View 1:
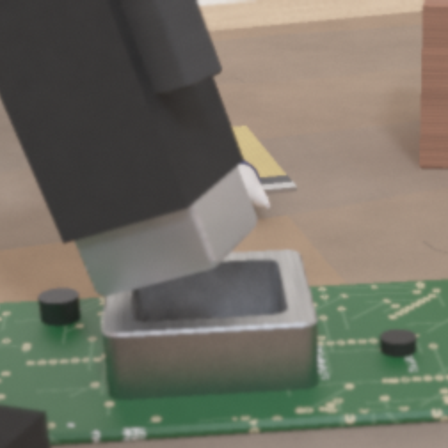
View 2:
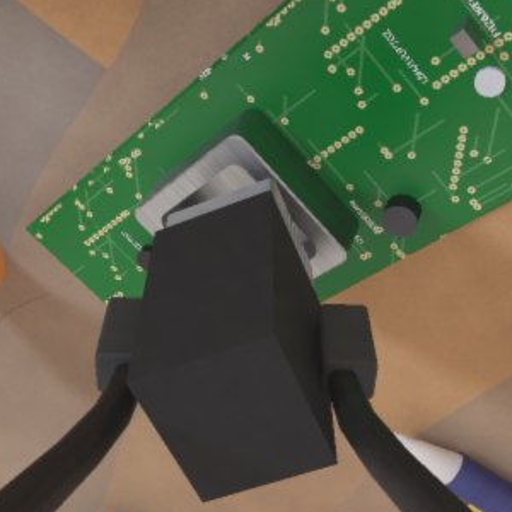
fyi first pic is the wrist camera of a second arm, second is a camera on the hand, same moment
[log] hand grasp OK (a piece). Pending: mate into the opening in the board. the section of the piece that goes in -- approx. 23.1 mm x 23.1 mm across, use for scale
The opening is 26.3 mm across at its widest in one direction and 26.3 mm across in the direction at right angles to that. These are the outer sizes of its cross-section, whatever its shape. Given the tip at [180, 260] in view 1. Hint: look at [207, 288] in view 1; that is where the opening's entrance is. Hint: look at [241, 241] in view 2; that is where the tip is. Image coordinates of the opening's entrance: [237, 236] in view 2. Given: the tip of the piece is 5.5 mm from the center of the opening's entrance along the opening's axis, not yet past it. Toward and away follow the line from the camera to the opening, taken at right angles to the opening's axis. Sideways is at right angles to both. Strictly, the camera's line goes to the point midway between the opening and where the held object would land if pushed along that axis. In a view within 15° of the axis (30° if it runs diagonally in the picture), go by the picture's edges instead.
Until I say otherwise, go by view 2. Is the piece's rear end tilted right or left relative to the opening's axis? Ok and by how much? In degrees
right, 13°

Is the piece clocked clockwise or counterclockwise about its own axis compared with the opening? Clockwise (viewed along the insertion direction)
clockwise

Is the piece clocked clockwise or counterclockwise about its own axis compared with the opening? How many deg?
clockwise, 22°

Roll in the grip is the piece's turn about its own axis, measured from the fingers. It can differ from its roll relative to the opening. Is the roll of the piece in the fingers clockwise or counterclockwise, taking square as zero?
counterclockwise

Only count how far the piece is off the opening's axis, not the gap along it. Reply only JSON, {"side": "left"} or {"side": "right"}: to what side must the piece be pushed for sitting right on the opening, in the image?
{"side": "left"}

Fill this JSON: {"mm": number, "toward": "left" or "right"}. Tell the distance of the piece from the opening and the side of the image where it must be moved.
{"mm": 1.2, "toward": "left"}

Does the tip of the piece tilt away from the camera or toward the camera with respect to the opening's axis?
away

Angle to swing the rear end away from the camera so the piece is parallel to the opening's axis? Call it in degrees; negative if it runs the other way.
14

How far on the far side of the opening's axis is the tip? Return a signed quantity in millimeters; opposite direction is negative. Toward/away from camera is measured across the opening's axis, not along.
-4.1

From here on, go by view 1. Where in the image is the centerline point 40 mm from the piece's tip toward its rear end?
[88, 31]

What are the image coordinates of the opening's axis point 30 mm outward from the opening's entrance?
[197, 117]

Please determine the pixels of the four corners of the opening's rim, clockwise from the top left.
[132, 265], [277, 258], [289, 314], [129, 322]

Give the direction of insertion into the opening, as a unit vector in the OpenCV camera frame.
[0.01, 0.87, 0.49]

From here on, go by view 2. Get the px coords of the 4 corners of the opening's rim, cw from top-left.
[156, 219], [236, 160], [321, 253], [238, 302]

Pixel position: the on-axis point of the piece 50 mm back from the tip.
[236, 399]

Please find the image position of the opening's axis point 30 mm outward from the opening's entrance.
[185, 326]

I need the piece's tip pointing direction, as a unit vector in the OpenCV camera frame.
[-0.01, -0.59, 0.81]

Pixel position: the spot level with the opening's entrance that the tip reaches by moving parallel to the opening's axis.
[249, 226]

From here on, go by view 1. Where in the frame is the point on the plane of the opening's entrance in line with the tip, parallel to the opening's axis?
[182, 290]

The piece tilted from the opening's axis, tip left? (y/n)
no
